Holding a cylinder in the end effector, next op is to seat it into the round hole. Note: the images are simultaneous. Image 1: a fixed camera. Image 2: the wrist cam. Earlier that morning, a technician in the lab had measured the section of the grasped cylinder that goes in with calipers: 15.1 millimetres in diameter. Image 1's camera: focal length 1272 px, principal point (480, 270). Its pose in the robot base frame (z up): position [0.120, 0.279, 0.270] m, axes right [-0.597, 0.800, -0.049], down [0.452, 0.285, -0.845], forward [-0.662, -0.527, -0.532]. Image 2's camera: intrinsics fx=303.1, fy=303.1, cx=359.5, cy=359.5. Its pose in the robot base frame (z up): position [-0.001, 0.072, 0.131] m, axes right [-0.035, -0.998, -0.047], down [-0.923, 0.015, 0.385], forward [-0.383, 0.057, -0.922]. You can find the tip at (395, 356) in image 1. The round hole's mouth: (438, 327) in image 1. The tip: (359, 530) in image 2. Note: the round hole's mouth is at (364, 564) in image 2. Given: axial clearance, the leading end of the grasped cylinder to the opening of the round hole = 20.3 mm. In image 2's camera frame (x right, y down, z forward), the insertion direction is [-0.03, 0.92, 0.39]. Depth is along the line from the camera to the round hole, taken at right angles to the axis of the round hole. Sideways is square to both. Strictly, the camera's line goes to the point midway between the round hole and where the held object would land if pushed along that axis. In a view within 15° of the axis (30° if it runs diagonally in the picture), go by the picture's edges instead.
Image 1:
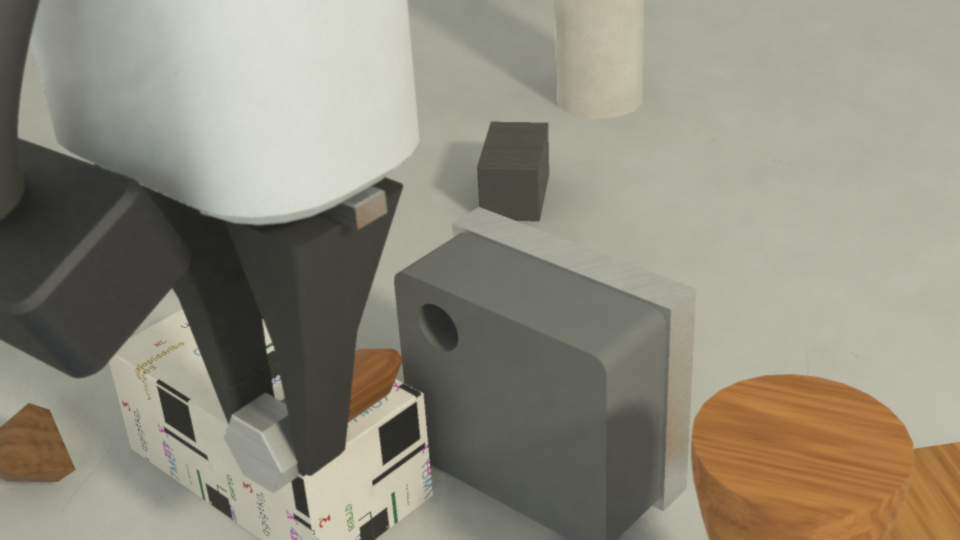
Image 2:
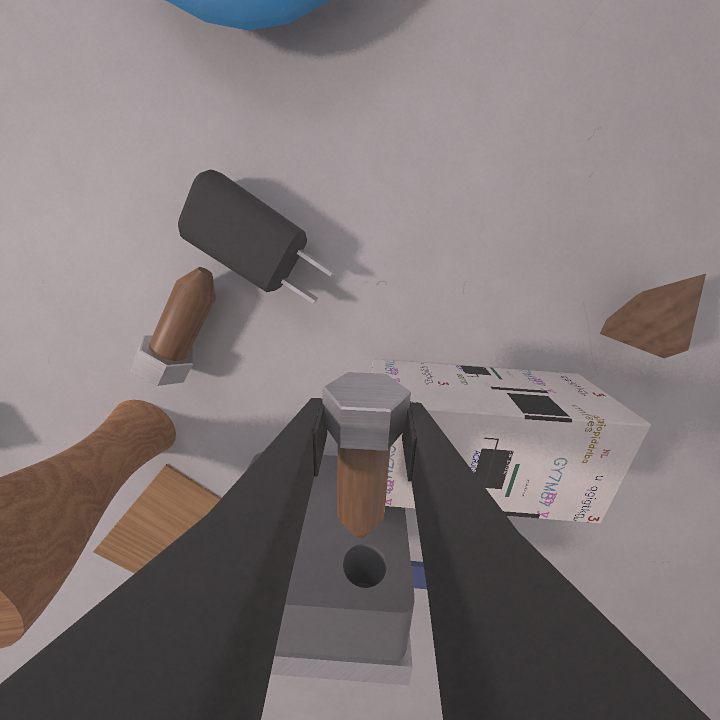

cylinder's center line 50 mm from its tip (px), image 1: (259, 449)
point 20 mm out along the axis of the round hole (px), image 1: (390, 360)
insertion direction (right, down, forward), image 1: [0.65, -0.43, 0.63]
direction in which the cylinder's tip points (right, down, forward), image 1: [0.65, -0.43, 0.62]
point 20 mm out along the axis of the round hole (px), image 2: (366, 525)
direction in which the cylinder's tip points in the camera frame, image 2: [-0.03, 0.92, 0.38]
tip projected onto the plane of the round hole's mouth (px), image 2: (358, 570)
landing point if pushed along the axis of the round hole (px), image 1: (443, 323)

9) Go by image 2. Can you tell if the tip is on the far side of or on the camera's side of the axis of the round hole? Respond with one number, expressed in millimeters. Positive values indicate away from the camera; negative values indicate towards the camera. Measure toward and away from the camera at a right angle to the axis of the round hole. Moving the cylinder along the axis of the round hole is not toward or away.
-2.4

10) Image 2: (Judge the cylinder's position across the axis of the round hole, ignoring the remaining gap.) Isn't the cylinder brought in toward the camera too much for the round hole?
Yes

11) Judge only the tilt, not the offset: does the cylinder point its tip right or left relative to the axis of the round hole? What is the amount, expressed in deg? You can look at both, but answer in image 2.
0°

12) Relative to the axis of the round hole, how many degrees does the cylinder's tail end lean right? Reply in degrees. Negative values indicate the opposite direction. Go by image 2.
0

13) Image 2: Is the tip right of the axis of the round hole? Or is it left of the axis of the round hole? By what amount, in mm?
left, 2.3 mm

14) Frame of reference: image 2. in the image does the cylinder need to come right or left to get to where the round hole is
right

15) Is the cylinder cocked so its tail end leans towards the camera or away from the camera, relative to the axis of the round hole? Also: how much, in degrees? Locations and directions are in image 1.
0°
